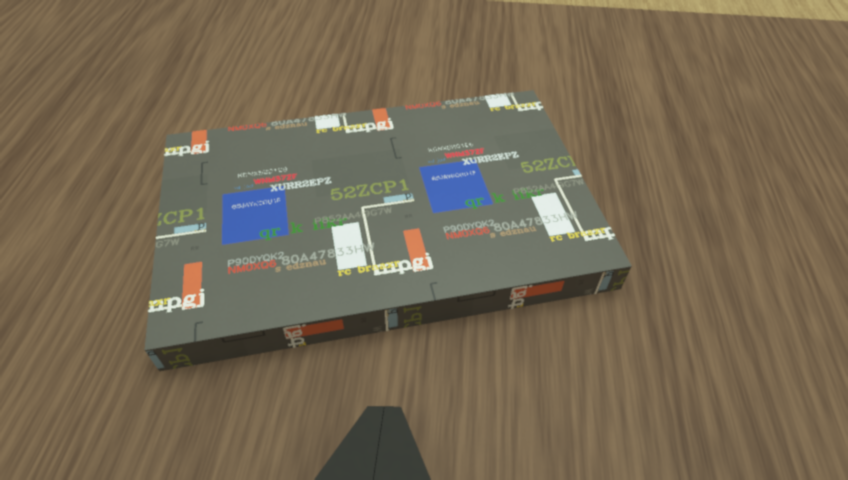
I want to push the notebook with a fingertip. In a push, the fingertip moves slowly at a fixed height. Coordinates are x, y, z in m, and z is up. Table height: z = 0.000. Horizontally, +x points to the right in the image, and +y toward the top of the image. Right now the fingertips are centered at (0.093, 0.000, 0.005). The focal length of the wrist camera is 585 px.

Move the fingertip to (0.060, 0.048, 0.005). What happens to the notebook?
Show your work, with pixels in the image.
The push goes from (384, 416) to (291, 275).
In the image, it goes mostly up.
The center of mass is at (378, 206).
The push's line passes left of the center of mass.
Pushing up, left of the center of mass, turns it clockwise.
Answer: It slides, and turns clockwise by about 15° (seen from above).

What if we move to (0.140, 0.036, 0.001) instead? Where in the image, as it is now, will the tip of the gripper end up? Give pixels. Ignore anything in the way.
(536, 315)

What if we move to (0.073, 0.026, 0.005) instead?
(321, 333)

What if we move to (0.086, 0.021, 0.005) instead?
(362, 348)

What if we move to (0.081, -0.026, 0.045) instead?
(310, 460)
